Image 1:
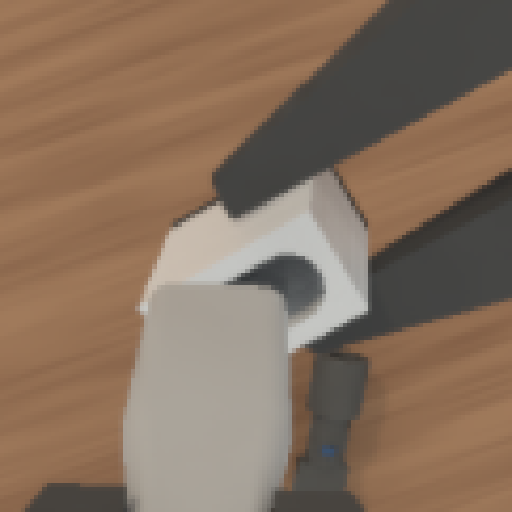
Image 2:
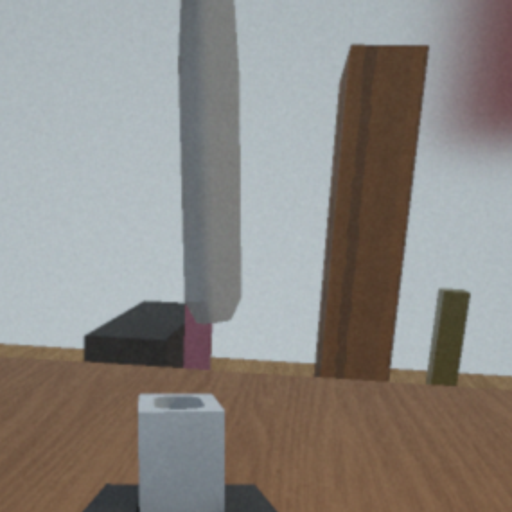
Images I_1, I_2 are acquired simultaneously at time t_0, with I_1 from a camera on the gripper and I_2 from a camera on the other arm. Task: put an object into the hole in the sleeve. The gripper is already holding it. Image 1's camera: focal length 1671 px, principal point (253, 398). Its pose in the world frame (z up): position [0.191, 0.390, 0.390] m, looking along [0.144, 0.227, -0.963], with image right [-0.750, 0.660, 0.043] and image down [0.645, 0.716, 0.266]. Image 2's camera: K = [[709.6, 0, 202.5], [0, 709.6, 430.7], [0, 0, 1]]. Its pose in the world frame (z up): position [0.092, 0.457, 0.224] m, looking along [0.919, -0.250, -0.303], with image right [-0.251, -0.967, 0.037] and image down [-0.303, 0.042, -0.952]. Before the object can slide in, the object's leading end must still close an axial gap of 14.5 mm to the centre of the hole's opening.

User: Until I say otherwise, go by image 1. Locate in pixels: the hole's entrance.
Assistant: (253, 308)
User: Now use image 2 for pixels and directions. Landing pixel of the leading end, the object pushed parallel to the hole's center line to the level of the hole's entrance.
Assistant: (214, 402)
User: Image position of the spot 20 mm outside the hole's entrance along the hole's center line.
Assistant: (177, 290)
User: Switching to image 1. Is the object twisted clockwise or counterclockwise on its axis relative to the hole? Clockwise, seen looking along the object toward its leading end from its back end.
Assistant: clockwise
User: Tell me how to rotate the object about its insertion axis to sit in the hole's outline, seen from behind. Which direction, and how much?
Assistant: Counterclockwise, 34 degrees
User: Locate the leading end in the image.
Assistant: (218, 298)
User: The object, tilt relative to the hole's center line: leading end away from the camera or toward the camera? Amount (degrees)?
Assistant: 1° away
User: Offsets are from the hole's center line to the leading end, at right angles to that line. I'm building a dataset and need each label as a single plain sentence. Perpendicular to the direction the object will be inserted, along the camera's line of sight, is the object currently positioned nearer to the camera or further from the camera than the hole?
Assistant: It is positioned nearer to the camera.
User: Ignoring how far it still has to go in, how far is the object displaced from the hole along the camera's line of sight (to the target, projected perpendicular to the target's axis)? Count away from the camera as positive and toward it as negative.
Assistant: -5.1 mm
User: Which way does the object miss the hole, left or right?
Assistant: left
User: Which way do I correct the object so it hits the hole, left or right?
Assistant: right
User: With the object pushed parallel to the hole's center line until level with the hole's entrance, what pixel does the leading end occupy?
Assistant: (228, 262)
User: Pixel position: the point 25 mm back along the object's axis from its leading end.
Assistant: (212, 371)
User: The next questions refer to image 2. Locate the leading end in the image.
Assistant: (214, 321)
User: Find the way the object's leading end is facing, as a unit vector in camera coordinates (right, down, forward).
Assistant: [0.02, 0.97, 0.22]
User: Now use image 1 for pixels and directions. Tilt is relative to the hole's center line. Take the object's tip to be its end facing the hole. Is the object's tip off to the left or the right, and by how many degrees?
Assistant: The left, 3°
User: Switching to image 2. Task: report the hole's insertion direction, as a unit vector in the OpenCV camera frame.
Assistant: [0.00, 0.99, 0.17]
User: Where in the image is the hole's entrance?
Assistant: (178, 402)
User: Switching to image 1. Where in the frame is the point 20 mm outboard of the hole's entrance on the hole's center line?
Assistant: (242, 363)
